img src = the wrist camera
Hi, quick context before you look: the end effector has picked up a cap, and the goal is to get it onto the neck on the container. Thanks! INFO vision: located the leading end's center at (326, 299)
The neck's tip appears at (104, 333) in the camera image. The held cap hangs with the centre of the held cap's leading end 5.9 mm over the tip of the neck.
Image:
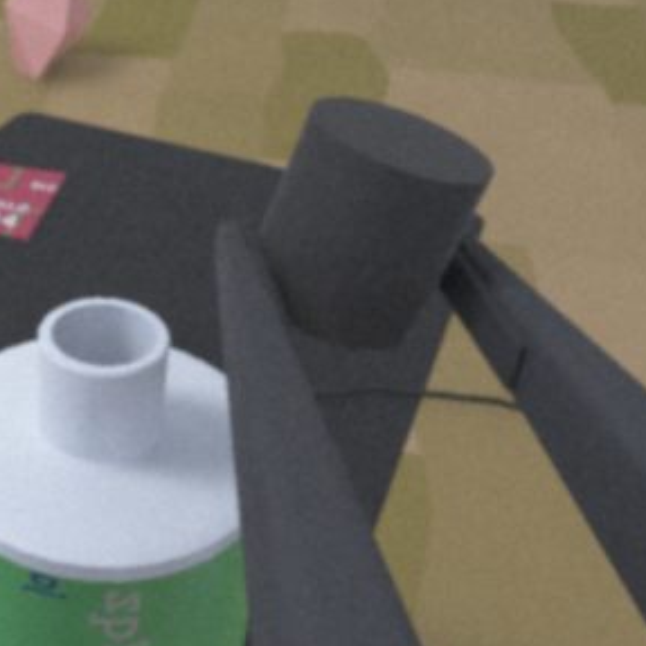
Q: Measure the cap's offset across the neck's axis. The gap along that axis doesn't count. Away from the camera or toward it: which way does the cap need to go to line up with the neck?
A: toward
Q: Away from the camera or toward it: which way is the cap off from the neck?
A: away
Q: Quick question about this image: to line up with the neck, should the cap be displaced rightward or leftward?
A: It should be displaced leftward.
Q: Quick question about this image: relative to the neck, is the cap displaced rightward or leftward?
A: It's displaced rightward.
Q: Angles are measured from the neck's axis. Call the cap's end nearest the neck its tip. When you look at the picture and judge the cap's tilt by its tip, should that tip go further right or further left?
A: The tip should go further right.
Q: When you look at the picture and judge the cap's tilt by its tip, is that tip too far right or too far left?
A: The tip is too far left.
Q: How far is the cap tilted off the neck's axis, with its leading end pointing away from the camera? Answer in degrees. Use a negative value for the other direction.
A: -3.7
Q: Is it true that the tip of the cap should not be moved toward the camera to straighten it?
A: Yes
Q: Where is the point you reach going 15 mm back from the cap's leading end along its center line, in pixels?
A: (363, 218)
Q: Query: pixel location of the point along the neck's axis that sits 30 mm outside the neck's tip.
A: (112, 165)
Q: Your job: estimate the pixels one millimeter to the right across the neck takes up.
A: 6.3
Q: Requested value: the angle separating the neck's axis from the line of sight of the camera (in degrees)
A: 54.3
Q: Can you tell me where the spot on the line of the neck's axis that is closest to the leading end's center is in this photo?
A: (105, 303)
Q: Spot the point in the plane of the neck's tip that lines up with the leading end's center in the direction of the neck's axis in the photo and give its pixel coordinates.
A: (321, 330)
